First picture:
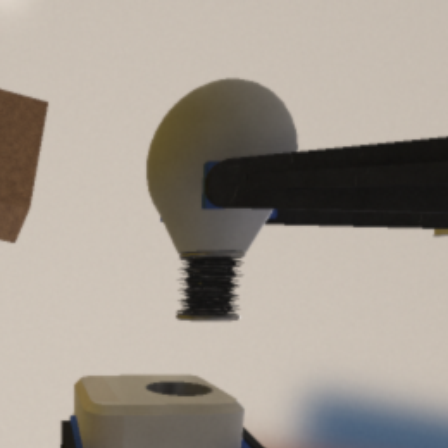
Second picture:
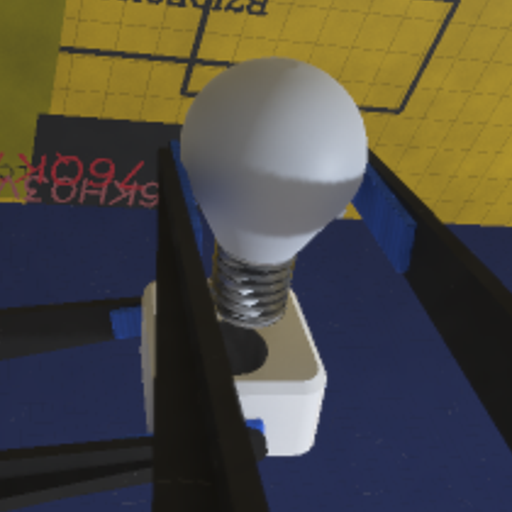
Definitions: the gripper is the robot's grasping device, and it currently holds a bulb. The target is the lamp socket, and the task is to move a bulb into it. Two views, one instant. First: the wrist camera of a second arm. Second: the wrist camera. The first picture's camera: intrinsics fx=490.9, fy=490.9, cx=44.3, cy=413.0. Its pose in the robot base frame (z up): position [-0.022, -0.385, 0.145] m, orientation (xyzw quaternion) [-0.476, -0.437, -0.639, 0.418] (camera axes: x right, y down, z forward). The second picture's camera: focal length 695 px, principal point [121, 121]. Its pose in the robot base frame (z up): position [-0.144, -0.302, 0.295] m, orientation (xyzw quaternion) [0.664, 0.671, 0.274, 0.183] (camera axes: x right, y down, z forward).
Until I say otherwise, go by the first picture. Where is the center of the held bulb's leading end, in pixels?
[207, 319]

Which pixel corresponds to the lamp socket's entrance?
[178, 388]

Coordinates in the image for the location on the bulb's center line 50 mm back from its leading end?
[222, 109]

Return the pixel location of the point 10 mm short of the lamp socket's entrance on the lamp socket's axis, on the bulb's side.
[181, 352]

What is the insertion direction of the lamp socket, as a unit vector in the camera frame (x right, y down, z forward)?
[0.01, 0.96, 0.27]

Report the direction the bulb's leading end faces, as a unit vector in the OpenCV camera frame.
[0.01, 0.97, 0.25]

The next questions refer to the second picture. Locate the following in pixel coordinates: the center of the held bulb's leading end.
[246, 303]

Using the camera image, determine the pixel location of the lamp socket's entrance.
[229, 346]

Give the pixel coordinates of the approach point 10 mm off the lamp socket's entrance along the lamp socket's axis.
[233, 313]

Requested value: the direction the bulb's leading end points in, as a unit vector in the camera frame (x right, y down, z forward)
[-0.05, 0.90, 0.43]

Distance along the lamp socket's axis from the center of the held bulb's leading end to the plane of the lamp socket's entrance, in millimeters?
19 mm

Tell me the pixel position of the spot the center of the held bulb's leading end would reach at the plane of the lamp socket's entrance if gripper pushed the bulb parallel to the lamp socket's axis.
[238, 367]

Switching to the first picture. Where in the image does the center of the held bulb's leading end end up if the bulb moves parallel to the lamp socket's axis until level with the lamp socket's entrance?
[201, 387]

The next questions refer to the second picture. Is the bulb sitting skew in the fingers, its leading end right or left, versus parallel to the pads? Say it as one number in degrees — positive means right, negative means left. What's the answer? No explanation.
-3

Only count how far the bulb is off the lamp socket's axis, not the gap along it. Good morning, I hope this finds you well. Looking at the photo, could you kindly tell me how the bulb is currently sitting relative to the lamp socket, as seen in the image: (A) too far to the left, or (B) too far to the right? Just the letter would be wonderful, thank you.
B

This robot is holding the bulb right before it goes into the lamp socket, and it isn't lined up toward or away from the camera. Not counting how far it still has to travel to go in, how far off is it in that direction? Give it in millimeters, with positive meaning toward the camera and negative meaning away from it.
+6 mm

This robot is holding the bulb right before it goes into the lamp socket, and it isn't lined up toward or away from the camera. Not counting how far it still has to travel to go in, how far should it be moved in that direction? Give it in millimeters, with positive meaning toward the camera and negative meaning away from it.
-6 mm
